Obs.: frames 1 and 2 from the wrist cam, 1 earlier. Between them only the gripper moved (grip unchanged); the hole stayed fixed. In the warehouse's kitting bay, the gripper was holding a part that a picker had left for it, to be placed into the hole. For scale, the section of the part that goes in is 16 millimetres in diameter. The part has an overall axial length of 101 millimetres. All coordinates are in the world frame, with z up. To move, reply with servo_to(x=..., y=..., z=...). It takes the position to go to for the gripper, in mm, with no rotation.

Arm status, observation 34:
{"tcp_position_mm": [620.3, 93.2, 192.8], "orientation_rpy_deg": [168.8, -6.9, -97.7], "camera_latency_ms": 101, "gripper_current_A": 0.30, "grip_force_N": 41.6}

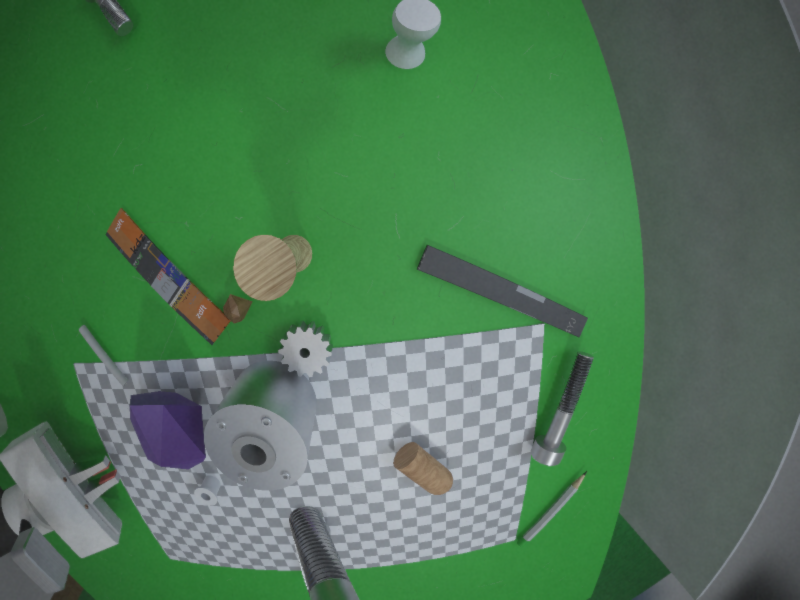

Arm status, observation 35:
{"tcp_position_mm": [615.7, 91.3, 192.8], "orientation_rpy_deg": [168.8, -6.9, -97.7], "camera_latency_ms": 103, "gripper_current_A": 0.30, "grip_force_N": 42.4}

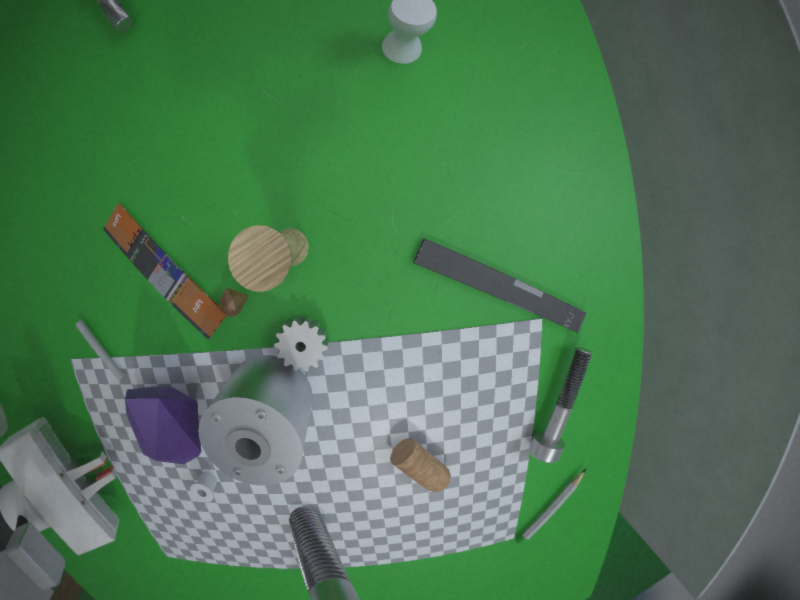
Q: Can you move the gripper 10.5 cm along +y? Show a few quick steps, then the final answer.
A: Now at [615.7, 91.3, 192.8]
Move by [0.0, 105.0, 0.0]
x: 615.7 + 0.0 = 615.7
y: 91.3 + 105.0 = 196.3
z: 192.8 + 0.0 = 192.8
Final answer: servo_to(x=615.7, y=196.3, z=192.8)
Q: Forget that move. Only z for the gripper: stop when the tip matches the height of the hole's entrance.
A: servo_to(x=615.7, y=91.3, z=142.7)
